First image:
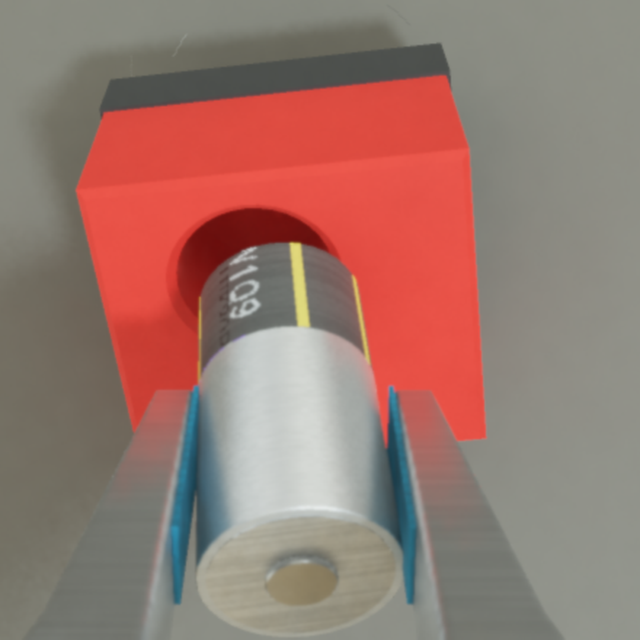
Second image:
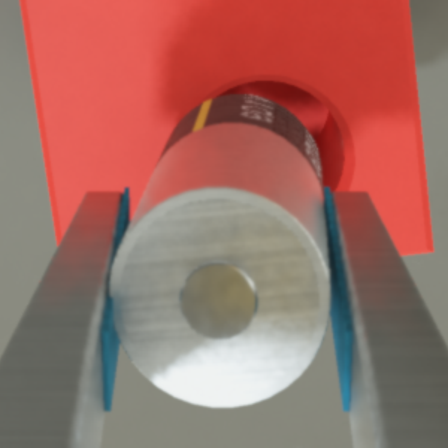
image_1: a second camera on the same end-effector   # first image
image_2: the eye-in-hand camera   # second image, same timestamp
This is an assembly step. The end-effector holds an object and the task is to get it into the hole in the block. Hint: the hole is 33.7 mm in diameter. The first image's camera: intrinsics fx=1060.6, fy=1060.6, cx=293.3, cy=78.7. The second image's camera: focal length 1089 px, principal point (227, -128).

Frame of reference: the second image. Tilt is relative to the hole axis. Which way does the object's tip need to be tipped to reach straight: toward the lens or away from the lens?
Toward the lens, by 7°.
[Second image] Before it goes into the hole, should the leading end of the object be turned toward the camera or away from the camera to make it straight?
toward
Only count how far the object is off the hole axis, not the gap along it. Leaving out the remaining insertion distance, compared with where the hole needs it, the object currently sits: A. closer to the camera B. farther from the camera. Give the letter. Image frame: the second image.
A
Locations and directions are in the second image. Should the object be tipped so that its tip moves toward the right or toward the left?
Its tip should move toward the left.
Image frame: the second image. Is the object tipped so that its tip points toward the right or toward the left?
Its tip points toward the right.
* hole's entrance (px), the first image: (255, 281)
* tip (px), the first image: (280, 303)
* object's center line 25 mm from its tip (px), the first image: (287, 398)
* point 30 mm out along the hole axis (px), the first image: (249, 376)
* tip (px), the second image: (240, 173)
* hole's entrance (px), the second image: (265, 160)
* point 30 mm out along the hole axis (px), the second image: (271, 227)
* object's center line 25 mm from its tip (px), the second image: (233, 215)
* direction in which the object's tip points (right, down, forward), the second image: [0.07, -0.03, 1.00]
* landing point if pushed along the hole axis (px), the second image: (240, 159)
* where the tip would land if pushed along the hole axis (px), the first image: (280, 282)
